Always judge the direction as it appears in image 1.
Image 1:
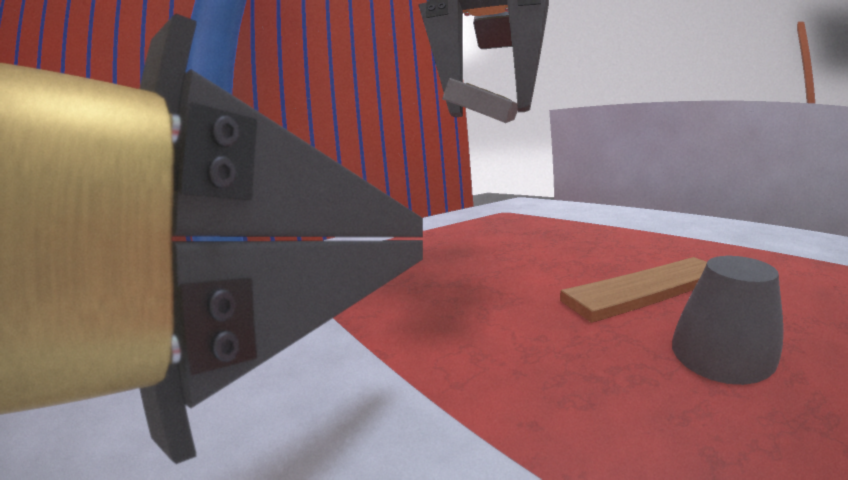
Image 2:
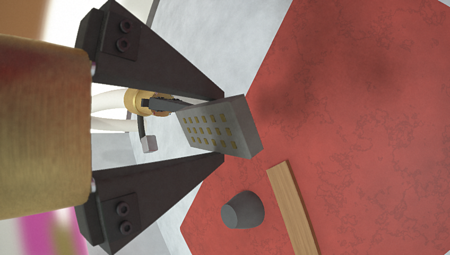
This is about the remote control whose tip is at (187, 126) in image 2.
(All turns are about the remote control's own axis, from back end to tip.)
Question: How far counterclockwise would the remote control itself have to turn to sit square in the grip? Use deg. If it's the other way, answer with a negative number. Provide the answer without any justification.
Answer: 26
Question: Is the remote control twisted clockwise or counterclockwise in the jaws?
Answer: Clockwise
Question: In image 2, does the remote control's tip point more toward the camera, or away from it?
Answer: Away
